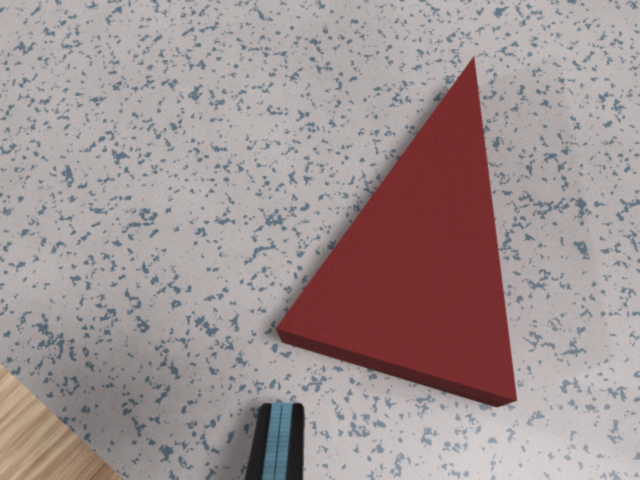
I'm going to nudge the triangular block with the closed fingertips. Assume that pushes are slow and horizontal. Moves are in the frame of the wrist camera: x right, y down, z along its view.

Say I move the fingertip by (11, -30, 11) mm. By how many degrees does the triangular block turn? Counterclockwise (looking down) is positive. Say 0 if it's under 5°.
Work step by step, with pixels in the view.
The push goes from (282, 409) to (326, 281).
In the view, it goes mostly up.
The center of mass is at (419, 259). Projected to the push's height, it's at (421, 253).
The push's line passes left of the center of mass.
Pushing up, left of the center of mass, turns it clockwise.
Answer: -14
